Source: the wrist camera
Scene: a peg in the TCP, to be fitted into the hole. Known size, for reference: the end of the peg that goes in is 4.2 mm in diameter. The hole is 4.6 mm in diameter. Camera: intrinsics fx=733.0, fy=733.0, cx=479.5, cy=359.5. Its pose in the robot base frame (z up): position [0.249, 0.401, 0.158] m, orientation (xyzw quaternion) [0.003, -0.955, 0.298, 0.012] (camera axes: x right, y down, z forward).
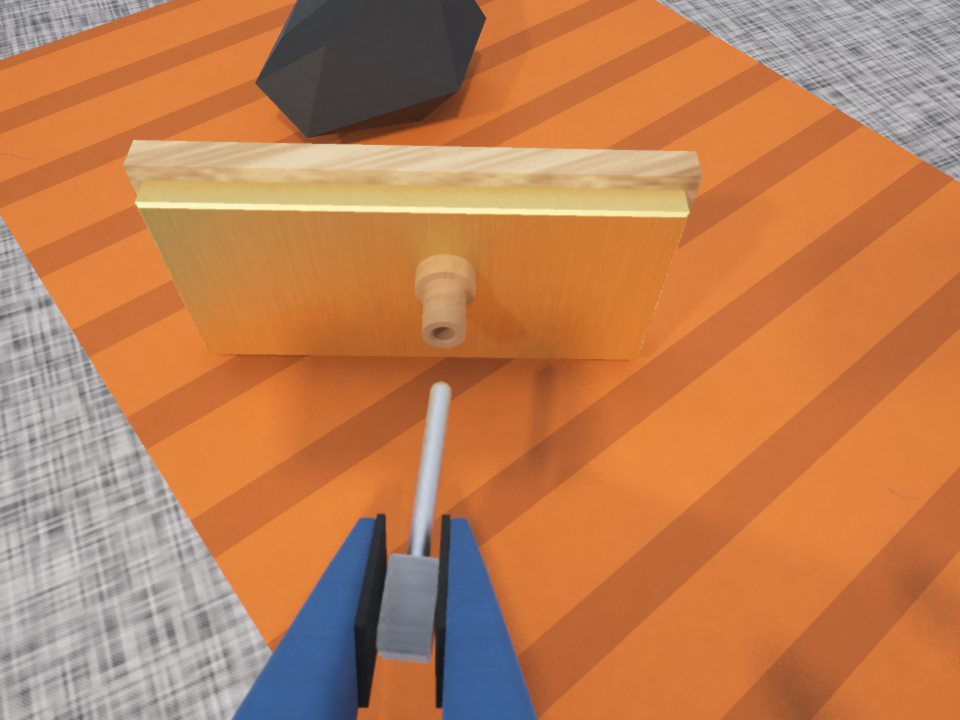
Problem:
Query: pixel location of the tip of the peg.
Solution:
(442, 383)
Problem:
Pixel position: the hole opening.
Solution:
(443, 335)
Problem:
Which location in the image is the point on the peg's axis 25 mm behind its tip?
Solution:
(425, 504)
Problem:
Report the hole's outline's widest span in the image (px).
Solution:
23
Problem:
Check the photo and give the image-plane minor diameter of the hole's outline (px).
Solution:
13
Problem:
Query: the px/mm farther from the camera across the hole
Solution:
3.0
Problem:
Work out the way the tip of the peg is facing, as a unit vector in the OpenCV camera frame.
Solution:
[0.10, -0.86, 0.51]
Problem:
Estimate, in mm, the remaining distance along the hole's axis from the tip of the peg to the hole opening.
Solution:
9.9 mm
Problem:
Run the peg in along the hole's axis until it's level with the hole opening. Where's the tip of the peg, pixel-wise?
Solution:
(443, 342)
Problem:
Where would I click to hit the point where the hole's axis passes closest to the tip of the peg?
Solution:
(442, 376)
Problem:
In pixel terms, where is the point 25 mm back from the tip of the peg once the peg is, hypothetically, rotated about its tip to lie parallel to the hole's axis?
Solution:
(438, 501)
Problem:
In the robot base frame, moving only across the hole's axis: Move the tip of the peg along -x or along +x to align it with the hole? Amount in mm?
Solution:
0.0 mm
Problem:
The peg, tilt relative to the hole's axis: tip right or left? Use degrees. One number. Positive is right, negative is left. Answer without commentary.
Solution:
5
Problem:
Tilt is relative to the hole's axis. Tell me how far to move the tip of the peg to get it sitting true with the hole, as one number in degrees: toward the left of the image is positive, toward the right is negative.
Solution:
5°
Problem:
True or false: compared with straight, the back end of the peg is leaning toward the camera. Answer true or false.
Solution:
false
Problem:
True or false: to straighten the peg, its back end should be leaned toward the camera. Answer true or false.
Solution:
true
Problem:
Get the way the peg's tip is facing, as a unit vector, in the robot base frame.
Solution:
[-0.10, -0.99, 0.07]
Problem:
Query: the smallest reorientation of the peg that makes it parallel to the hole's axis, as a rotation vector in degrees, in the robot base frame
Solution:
[4, 0, 6]
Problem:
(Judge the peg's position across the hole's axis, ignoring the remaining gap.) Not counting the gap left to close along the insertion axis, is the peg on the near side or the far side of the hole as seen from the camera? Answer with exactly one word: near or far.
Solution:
far
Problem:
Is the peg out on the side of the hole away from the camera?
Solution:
Yes
